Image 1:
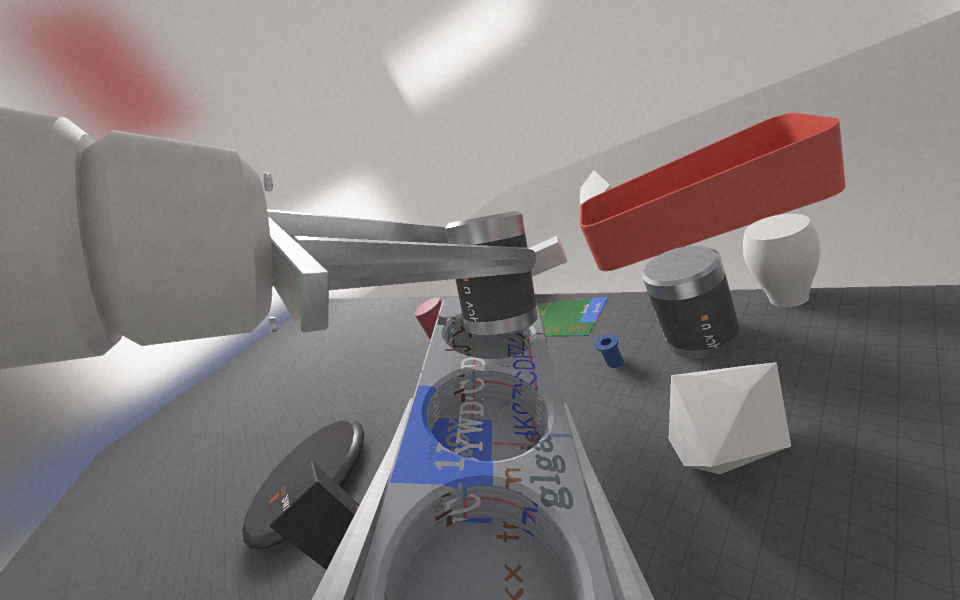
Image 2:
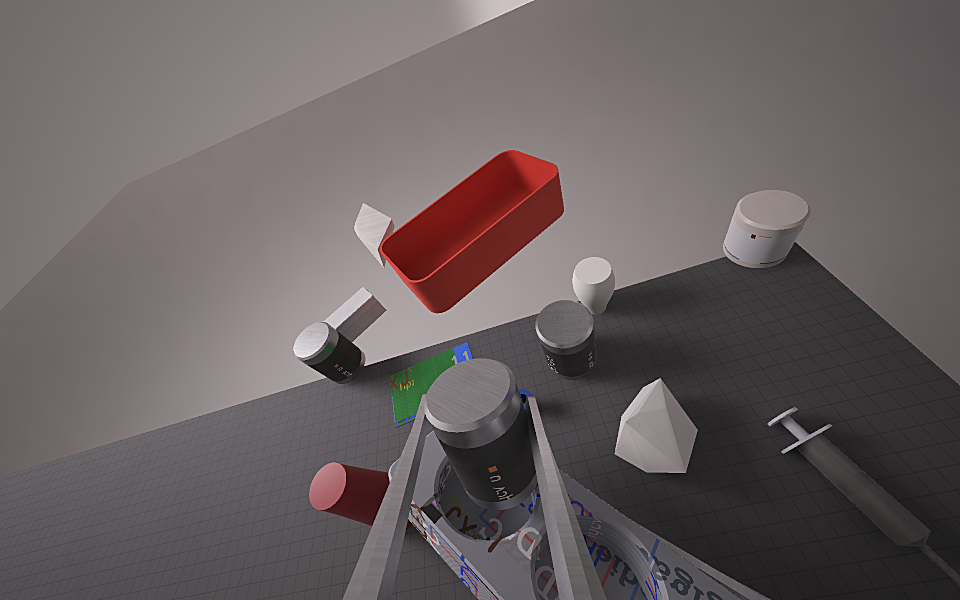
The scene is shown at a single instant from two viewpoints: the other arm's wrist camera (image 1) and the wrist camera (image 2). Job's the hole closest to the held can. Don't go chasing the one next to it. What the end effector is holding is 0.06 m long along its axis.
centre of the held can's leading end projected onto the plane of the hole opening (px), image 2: [501, 477]
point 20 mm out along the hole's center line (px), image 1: [489, 300]
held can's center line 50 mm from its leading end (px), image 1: [486, 236]

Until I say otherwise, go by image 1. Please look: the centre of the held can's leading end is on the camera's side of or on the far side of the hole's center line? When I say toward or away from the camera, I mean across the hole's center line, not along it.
camera's side
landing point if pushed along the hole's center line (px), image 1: [501, 334]

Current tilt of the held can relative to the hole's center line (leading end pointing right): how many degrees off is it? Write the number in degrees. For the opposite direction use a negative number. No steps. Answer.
+12

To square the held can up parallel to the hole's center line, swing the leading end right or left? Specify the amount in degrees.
left, 12°
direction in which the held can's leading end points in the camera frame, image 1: [0.18, 0.96, 0.21]
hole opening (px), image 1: [488, 330]
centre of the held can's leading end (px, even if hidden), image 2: [502, 470]

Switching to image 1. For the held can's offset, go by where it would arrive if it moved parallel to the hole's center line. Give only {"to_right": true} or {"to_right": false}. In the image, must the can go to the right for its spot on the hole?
{"to_right": false}

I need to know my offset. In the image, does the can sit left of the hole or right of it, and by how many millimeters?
Right of it, 7.4 mm
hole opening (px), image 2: [487, 483]

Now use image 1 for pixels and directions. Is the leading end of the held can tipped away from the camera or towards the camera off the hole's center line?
towards

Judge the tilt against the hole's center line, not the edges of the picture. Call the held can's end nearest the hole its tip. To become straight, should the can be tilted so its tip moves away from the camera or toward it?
It should be tilted so its tip moves away from the camera.
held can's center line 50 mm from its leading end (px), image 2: [474, 403]
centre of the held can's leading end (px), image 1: [501, 324]
